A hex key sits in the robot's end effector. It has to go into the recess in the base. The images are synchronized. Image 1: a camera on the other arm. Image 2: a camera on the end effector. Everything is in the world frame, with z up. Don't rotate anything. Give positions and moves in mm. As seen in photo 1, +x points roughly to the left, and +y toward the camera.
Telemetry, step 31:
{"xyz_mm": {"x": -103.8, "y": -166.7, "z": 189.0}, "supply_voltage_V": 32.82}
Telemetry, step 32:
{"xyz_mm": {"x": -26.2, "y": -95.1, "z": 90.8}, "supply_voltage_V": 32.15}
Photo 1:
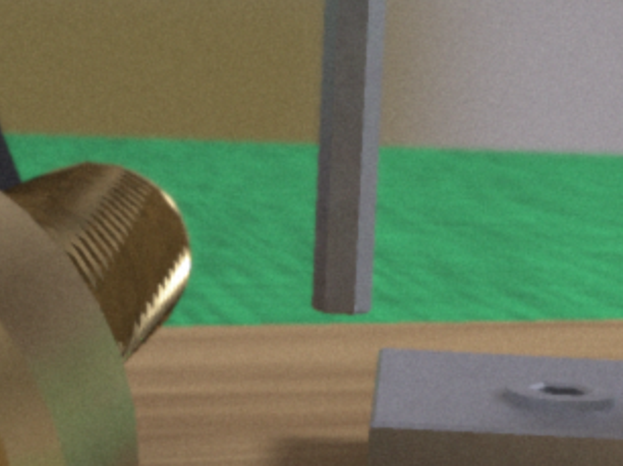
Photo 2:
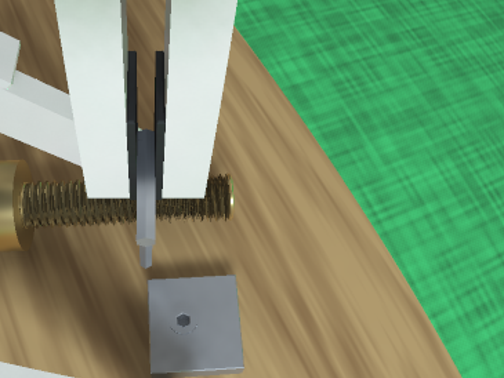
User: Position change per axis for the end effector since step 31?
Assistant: {"x": 77.6, "y": 71.6, "z": -98.2}
